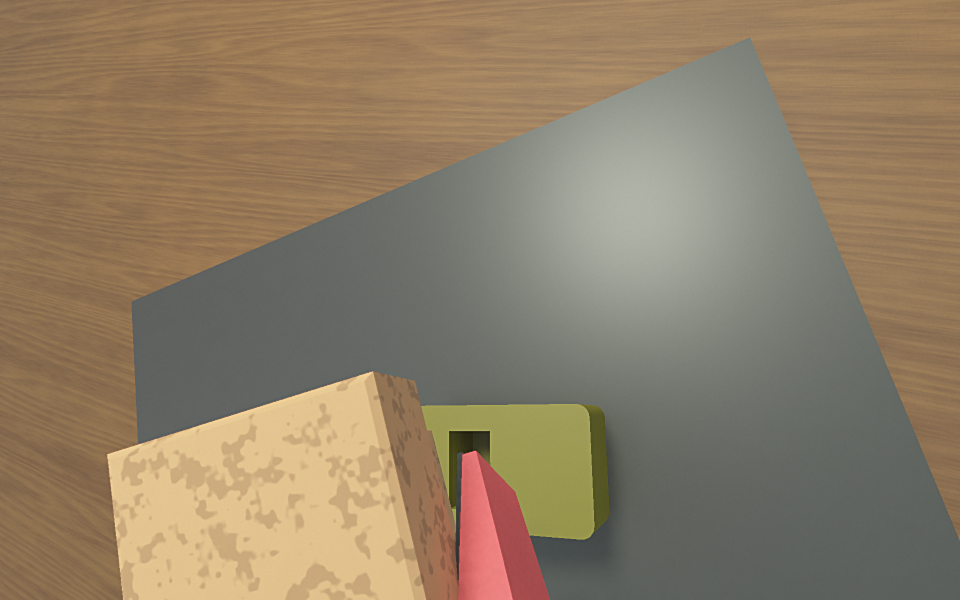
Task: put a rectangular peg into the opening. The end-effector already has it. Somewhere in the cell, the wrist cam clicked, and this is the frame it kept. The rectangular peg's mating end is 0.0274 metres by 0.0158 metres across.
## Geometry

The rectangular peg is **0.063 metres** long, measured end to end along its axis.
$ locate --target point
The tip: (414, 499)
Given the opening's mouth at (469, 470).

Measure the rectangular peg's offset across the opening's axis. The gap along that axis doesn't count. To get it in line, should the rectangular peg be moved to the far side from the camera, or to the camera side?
To the far side from the camera, 19.9 mm.
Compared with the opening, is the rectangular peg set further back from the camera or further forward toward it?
Further forward
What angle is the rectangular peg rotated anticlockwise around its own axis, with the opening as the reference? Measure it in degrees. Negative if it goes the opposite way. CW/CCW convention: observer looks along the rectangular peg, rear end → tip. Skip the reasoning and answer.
15.5
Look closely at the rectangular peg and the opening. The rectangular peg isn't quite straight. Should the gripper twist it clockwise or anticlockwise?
clockwise
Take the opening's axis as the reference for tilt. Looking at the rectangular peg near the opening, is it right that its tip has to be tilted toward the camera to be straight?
Yes
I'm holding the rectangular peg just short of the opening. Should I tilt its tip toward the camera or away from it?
Toward the camera.
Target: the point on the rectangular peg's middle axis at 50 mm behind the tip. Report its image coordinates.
(310, 548)
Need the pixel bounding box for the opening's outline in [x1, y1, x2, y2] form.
[449, 430, 490, 511]
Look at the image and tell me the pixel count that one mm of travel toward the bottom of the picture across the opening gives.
2.8
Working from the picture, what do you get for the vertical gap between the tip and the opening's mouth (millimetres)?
78.7 mm
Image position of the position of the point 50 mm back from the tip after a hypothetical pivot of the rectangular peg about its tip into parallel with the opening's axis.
(248, 547)
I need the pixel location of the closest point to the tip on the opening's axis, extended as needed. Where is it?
(339, 500)
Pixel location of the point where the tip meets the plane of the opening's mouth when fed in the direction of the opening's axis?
(521, 468)
